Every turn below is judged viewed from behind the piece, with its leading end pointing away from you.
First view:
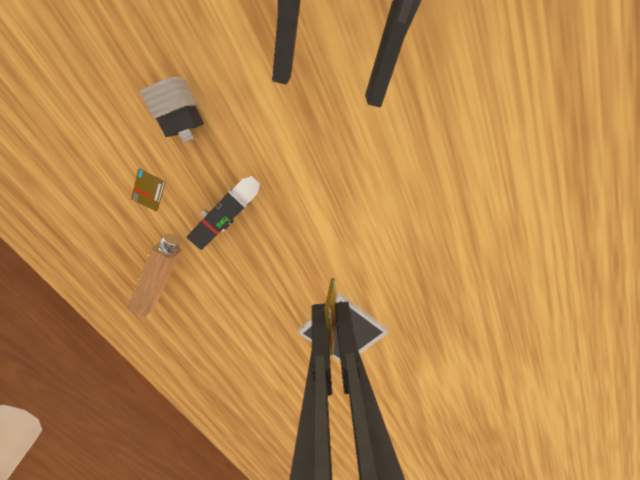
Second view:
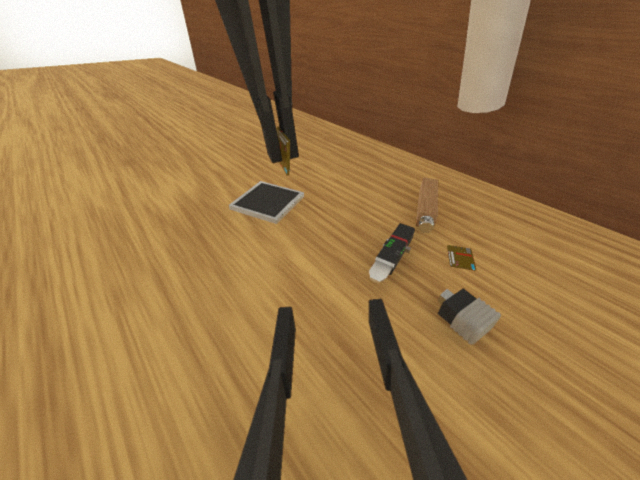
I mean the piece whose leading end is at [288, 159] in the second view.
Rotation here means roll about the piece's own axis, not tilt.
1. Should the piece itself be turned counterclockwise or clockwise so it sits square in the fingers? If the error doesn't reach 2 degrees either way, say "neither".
clockwise

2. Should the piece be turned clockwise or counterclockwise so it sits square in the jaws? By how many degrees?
clockwise, 11 degrees
